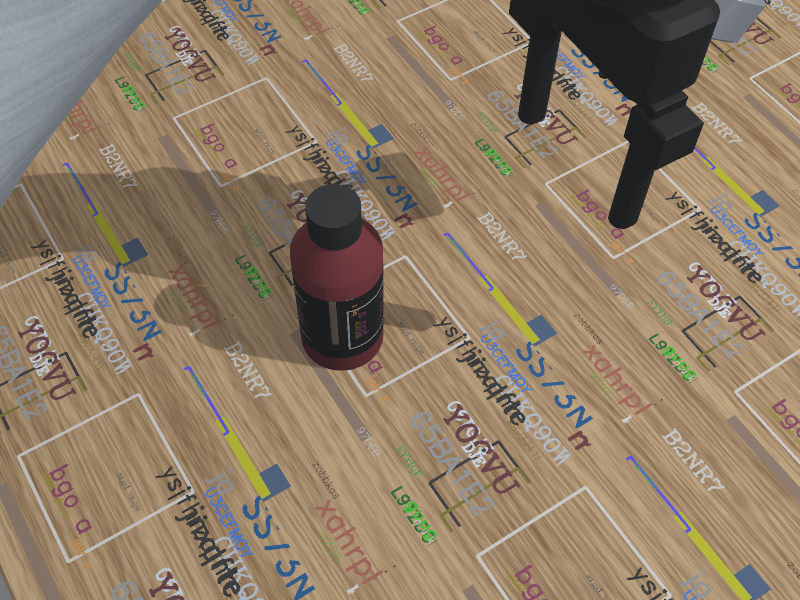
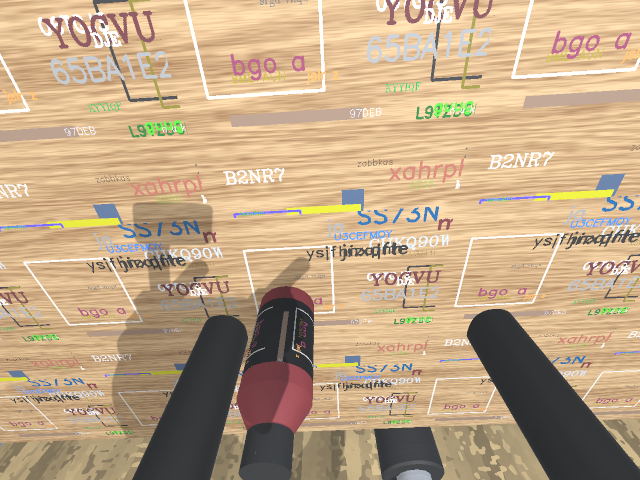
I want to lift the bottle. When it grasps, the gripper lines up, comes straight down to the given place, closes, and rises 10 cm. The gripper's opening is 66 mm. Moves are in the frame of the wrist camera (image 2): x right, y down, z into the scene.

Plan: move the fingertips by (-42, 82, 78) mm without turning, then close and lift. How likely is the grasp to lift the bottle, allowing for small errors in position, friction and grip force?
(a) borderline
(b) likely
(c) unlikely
a

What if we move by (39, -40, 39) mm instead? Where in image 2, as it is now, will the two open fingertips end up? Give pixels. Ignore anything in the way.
(359, 211) and (509, 207)

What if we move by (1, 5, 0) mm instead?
(250, 348) and (470, 343)

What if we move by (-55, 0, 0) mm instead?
(64, 330) and (282, 325)

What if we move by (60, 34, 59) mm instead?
(394, 359) and (522, 356)

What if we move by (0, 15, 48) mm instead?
(274, 329) and (412, 326)

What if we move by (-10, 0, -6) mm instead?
(207, 338) and (444, 332)

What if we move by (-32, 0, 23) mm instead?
(180, 310) and (350, 306)

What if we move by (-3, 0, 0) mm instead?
(237, 330) and (456, 325)
